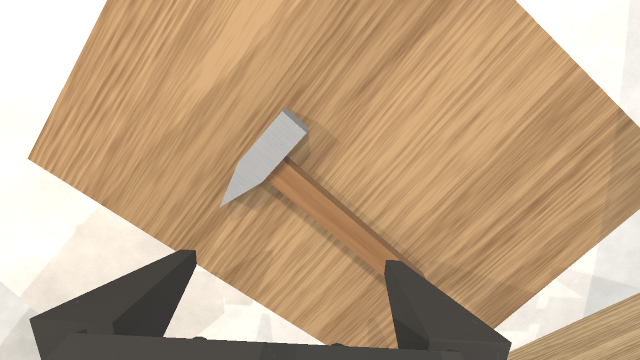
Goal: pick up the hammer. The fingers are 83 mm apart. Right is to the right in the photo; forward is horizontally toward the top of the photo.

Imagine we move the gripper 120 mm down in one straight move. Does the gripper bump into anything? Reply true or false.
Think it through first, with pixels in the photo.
Path of the gripper's tip: (290, 261) to (305, 176)
Height above the table: 121 mm to 1 mm
After 100 mm, a finger hits the hammer at (246, 177).
Answer: true

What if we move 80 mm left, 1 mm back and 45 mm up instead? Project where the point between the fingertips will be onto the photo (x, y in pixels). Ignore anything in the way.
(22, 345)

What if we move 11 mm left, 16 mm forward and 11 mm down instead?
(269, 216)

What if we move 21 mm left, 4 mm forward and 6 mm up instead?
(239, 260)

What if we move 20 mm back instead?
(292, 299)
